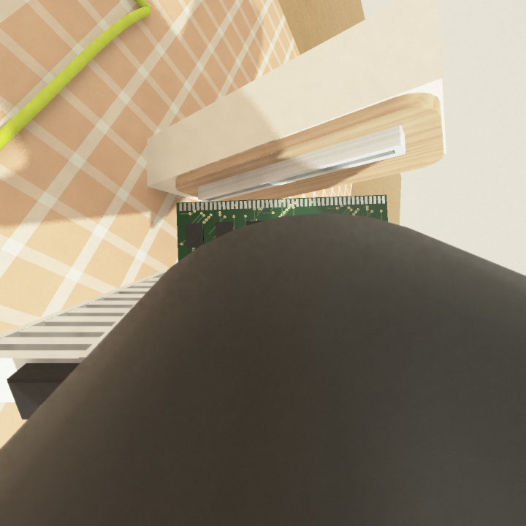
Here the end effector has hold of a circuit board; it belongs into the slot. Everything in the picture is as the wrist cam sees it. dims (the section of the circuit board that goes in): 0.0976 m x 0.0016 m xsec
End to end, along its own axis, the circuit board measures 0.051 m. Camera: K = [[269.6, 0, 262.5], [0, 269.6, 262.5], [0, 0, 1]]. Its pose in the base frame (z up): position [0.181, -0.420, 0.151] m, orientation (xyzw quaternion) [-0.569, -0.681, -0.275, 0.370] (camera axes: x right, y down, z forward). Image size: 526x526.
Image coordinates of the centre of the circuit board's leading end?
[281, 199]
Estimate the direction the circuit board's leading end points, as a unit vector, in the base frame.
[-0.98, -0.21, 0.00]
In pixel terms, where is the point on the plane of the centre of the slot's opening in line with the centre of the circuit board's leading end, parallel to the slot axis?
[280, 179]
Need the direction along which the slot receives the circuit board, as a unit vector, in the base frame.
[-0.98, -0.18, 0.00]
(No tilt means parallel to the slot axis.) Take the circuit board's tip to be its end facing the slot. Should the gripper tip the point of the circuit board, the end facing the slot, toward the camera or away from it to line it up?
Away from it
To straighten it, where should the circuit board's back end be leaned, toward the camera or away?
It should be leaned toward the camera.
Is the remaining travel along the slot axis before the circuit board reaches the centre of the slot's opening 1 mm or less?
no
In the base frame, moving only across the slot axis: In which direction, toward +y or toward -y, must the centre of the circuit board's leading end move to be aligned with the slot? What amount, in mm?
2 mm +y
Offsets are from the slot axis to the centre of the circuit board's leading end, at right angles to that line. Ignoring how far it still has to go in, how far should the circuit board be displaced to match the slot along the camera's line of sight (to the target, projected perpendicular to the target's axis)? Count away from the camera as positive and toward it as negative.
+2 mm
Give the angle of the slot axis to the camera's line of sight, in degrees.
71
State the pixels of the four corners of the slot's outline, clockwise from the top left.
[205, 199], [391, 150], [393, 153], [210, 200]
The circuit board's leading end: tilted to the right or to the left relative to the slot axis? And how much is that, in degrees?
1° left
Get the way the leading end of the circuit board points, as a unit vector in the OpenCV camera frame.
[-0.04, -1.00, 0.02]
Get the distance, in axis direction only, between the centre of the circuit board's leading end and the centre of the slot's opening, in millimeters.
9
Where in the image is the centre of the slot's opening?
[280, 181]
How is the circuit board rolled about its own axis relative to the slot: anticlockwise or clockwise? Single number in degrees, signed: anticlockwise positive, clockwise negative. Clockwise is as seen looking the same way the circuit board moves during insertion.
-35
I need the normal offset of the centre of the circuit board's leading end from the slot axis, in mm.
2
